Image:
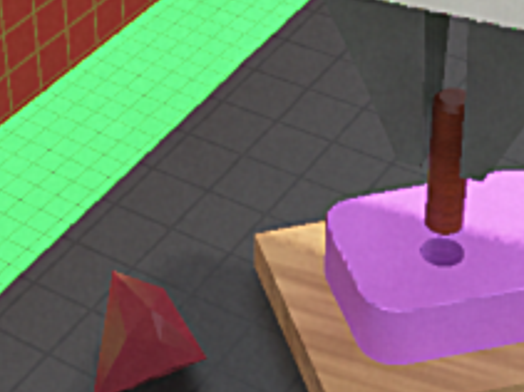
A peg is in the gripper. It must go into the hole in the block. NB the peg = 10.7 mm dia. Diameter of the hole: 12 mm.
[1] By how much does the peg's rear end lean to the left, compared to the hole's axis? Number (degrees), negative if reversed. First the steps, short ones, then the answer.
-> Lower end at (443, 226)
30 mm back along its center line: (450, 140)
If it were straight, that would be at (450, 140)
The difference has a component of 0.5 px to the right
At about 3.91 px/mm, that's 0.5 / 3.91 = 0.1 mm
Its rear end leans asin(0.1 / 30) = 0° that way
So: 0
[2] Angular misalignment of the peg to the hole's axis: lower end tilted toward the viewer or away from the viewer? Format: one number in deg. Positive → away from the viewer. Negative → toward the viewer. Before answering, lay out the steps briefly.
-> If it were straight, the peg would be seen about 49° from end-on
It's seen about 49° from end-on
Its rear end leans 49 - 49 = 0°
So: 0
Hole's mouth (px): (442, 252)
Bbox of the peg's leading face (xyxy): [429, 217, 457, 235]
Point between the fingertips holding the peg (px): (449, 155)
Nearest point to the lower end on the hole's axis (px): (444, 226)
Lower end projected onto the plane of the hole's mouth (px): (441, 251)
